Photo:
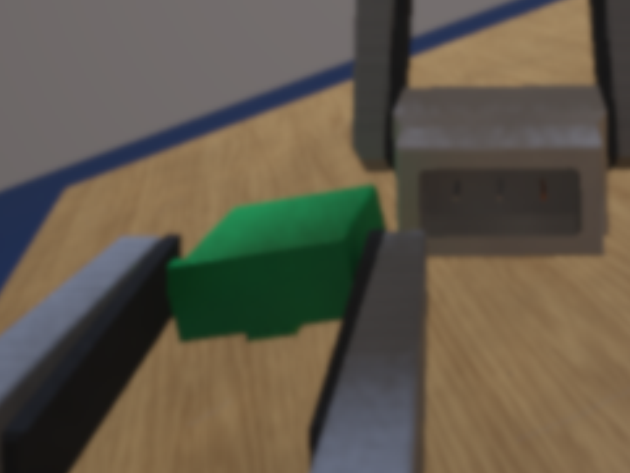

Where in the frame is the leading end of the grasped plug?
(310, 225)

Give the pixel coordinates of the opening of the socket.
(499, 202)

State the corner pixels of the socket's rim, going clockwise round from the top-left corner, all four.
(417, 169), (580, 167), (582, 236), (419, 237)

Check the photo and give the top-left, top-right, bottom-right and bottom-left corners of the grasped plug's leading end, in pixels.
(230, 206), (377, 182), (391, 244), (244, 267)

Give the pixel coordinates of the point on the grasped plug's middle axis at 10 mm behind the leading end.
(282, 262)

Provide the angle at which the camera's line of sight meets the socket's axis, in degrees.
24

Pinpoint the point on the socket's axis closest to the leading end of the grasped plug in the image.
(499, 207)

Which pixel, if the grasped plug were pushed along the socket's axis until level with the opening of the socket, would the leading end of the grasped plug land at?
(312, 221)

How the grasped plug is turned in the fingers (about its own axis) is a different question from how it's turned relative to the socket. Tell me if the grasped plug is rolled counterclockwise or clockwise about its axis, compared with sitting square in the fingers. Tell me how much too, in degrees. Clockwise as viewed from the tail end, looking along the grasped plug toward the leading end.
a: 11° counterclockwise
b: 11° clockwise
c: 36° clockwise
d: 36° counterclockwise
a

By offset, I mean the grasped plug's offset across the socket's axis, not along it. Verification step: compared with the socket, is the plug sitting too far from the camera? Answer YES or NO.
YES

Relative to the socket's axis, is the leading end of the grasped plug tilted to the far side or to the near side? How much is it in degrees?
2° to the near side

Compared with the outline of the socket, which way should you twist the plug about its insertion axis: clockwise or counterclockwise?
Twist it clockwise.

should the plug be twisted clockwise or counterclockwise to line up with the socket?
clockwise

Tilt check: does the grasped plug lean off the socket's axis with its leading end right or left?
right

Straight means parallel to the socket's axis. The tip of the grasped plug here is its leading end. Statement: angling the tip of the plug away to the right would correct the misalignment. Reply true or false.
false
